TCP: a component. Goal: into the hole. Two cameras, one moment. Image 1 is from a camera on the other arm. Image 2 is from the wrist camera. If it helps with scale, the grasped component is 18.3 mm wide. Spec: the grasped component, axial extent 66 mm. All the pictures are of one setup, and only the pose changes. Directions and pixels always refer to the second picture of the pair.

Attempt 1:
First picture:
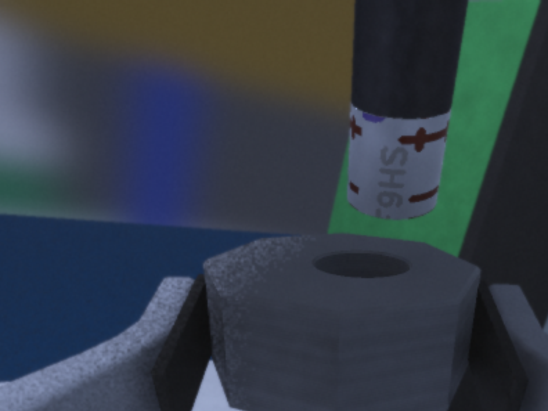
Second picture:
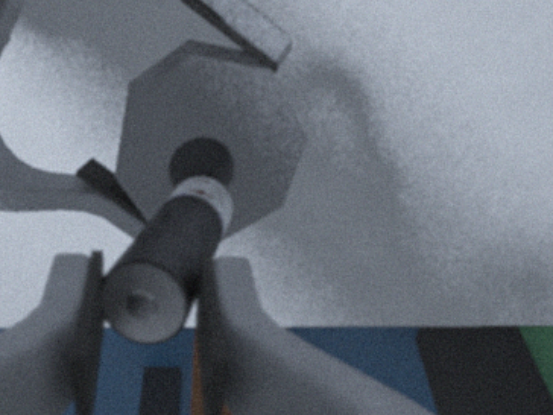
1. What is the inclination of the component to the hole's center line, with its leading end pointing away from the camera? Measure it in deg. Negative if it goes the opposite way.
+11.1
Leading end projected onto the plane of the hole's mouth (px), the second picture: [198, 190]

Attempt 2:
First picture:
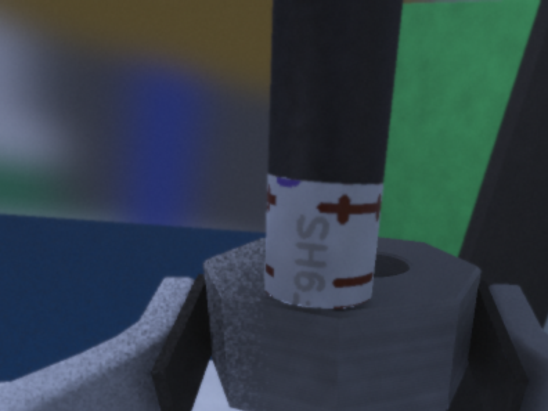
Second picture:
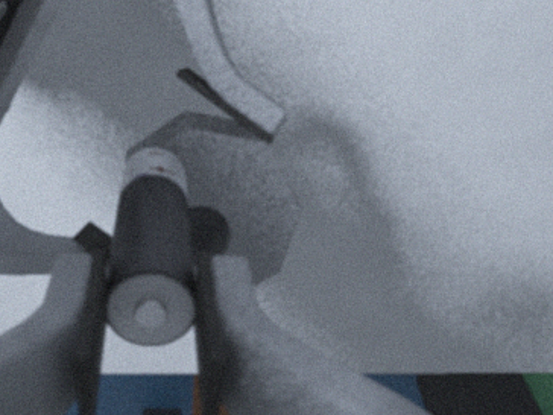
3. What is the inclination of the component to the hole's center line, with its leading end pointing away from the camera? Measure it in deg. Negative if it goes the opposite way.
-3.9
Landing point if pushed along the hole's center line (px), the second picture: [153, 177]

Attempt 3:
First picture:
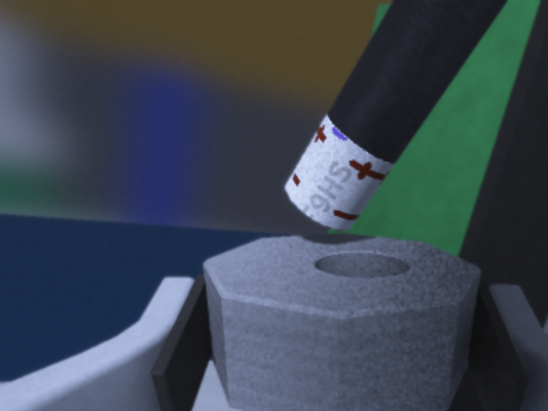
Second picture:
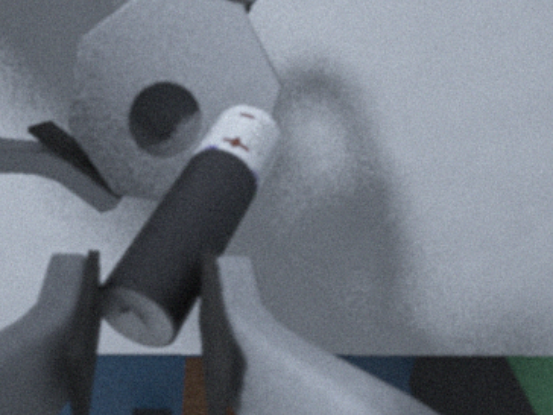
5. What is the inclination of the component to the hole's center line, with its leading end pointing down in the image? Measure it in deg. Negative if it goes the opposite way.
-19.4
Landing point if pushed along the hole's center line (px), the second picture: [244, 130]
